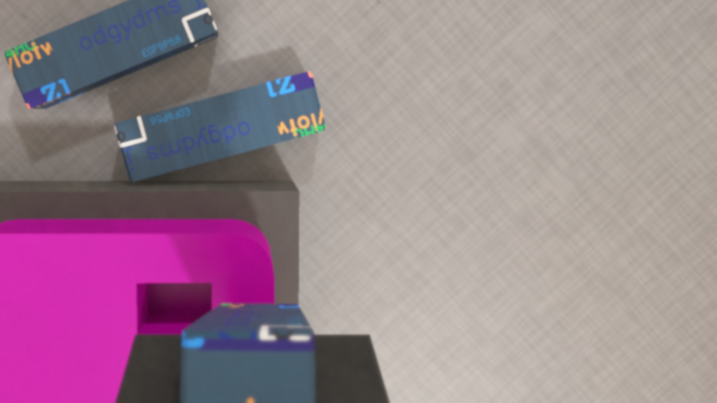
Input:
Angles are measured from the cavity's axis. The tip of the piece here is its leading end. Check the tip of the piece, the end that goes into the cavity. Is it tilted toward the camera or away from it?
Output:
Away from it
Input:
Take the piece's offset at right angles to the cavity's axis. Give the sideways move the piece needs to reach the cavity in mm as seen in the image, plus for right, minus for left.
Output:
-22.1 mm
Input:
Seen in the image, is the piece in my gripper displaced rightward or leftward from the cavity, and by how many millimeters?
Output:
Rightward, 22.1 mm
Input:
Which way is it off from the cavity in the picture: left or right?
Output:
Right
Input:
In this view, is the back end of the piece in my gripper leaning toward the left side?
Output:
Yes
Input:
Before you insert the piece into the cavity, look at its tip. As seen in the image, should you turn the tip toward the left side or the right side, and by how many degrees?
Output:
The left side, 5 degrees
